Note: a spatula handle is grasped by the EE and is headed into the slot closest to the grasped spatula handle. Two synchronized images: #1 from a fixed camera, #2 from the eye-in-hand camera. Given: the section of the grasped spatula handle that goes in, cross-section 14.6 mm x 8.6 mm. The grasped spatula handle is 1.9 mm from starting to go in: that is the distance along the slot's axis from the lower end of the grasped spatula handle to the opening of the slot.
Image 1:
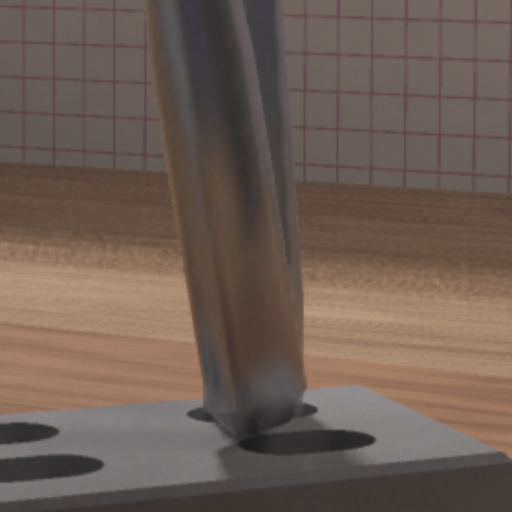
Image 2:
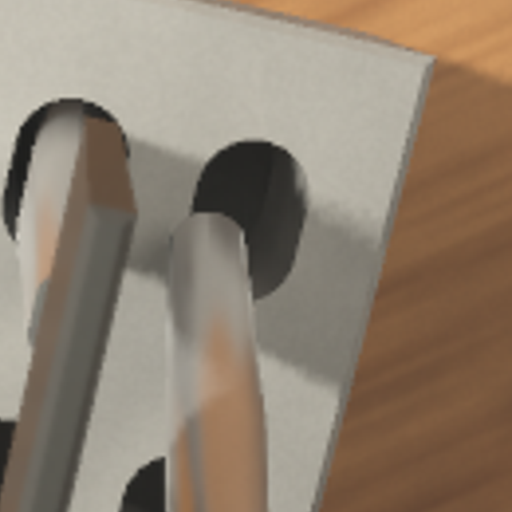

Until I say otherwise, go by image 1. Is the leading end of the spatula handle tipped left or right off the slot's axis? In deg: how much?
9 degrees right

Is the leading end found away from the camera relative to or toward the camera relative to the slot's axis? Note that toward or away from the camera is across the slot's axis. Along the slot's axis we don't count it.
Away

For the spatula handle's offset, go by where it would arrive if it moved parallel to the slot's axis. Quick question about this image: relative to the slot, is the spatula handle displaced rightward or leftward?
It's displaced leftward.

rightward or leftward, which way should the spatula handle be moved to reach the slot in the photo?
rightward

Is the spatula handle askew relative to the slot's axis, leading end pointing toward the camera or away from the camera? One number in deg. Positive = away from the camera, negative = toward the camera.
3

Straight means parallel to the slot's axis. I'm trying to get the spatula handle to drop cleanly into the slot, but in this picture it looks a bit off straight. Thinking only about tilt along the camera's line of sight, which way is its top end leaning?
Toward the camera

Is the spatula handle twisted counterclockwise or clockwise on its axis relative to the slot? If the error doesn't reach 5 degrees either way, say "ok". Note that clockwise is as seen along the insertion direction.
Counterclockwise
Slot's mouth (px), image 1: (307, 441)
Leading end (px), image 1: (262, 425)
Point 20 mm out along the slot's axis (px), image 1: (308, 295)
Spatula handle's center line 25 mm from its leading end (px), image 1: (232, 246)
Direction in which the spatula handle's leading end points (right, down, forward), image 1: [0.14, 0.98, 0.13]
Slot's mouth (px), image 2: (246, 221)
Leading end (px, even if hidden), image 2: (206, 261)
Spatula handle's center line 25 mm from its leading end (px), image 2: (210, 349)
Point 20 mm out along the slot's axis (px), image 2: (265, 255)
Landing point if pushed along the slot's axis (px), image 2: (204, 258)
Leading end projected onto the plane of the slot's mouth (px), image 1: (262, 439)
